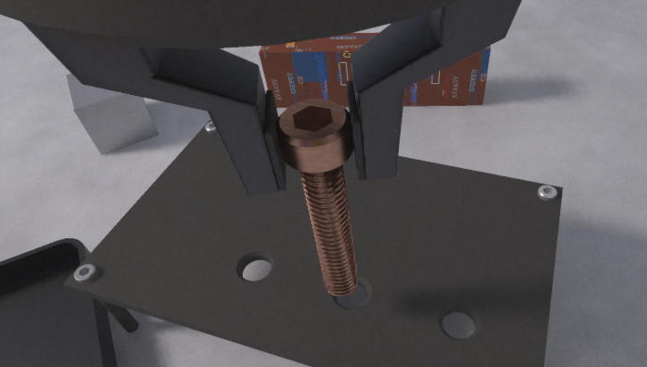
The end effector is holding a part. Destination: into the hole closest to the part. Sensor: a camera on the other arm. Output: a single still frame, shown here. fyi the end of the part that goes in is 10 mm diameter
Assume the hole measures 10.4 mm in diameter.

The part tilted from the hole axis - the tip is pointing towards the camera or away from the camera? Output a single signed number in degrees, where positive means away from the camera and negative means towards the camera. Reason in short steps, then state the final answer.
Tip at [341, 283]
50 mm back along its center line: [319, 157]
If it were straight, that would be at [319, 157]
The difference has a component of 0.3 px away from the camera
At about 3.04 px/mm, that's 0.3 / 3.04 = 0.1 mm
Its top leans asin(0.1 / 50) = 0° that way
Final answer: 0
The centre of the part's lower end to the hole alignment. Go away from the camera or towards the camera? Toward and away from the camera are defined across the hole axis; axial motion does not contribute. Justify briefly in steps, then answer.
Tip at [341, 283], hole at [351, 292]
Gap along the axis ≈ 13.5 mm
Pushed straight in, it lands at [345, 306]
Its miss has a component of 13.3 px towards the camera
Scale that way ≈ 2.7 px/mm
Offset = 13.3 / 2.7 = 4.9 mm
Final answer: Away
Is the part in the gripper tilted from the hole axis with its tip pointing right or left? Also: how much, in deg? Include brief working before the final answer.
Tip at [341, 283]
50 mm back along its center line: [319, 157]
If it were straight, that would be at [319, 157]
The difference has a component of 0.1 px right
At about 4.6 px/mm, that's 0.1 / 4.6 = 0.0 mm
Its top leans asin(0.0 / 50) = 0° that way
Final answer: 0°
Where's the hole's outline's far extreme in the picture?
[349, 278]
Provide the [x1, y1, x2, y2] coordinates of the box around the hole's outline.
[335, 278, 367, 306]
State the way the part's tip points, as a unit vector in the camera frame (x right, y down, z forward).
[0.04, 0.67, 0.74]
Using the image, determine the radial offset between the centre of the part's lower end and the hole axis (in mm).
5.6 mm
